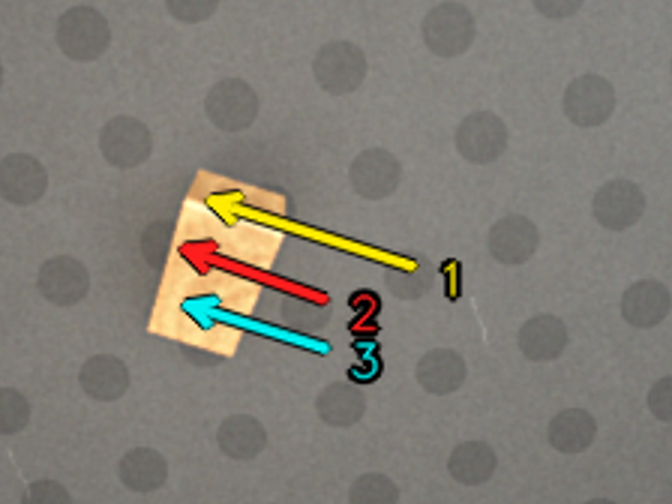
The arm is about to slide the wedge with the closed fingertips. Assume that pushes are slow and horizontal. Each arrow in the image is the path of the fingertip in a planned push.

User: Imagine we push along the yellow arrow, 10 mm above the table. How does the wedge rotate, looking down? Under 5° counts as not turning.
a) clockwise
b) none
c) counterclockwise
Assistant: c
